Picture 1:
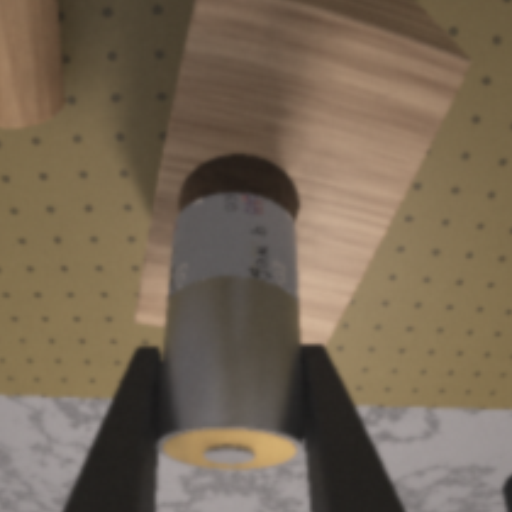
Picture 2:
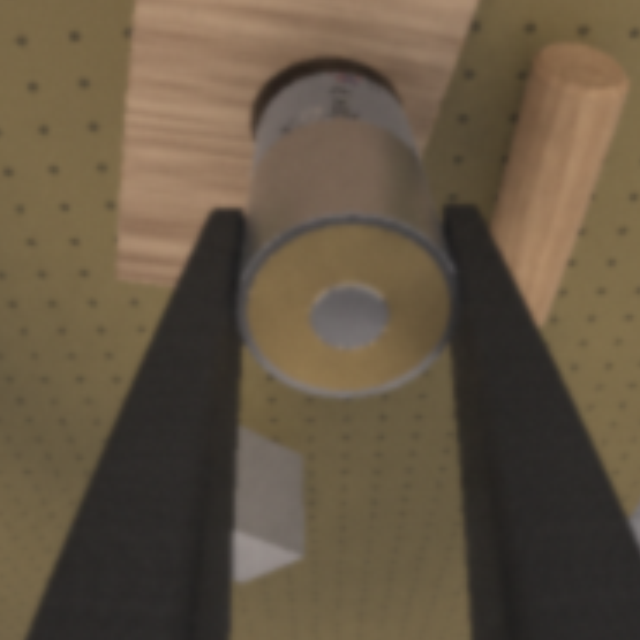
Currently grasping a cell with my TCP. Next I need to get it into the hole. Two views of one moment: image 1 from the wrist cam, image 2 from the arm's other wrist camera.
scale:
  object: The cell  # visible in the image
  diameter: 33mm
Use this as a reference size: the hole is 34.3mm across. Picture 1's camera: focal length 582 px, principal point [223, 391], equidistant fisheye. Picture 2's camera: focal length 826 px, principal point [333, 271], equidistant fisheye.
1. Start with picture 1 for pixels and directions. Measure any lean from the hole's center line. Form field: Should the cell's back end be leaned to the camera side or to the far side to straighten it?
The back end should be leaned 14° to the camera side.
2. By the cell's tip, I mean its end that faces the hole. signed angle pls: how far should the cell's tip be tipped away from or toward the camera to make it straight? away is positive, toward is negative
+14°
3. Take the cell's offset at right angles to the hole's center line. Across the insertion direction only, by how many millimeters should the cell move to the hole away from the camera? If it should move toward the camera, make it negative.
-1.6 mm
